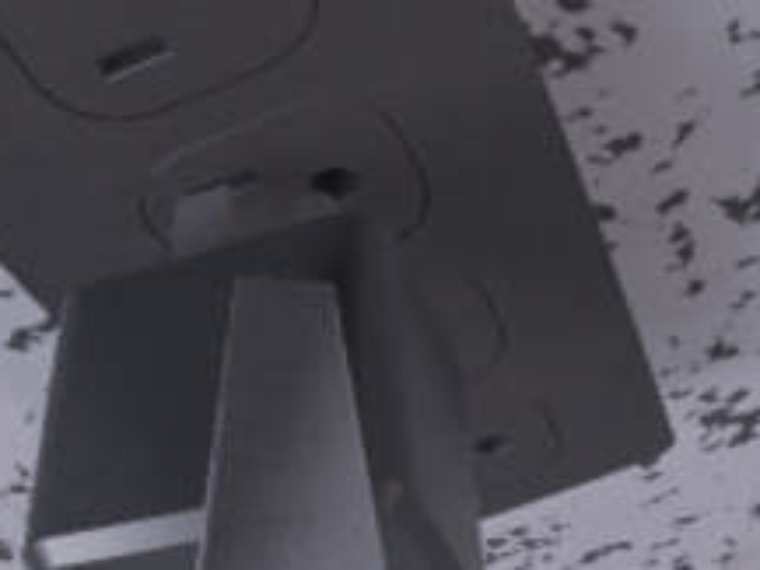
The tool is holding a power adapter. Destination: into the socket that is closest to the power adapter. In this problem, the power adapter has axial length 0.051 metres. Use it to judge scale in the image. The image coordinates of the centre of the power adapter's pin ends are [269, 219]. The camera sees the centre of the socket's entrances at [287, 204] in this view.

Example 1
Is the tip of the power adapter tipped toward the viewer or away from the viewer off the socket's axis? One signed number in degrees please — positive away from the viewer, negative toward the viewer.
6.1
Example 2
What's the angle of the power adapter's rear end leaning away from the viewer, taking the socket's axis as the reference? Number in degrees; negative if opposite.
-6.1
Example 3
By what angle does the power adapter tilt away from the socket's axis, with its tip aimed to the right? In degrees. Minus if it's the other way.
7.2
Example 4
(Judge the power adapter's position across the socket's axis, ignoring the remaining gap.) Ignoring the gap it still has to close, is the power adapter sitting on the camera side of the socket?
Yes
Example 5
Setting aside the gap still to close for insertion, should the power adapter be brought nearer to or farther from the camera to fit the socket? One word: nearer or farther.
farther
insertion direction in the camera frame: [-0.14, -0.66, 0.73]
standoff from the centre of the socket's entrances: 5.4 mm
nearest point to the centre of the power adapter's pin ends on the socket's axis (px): [293, 238]
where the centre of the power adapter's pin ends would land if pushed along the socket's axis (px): [263, 185]
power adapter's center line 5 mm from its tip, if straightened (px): [274, 252]
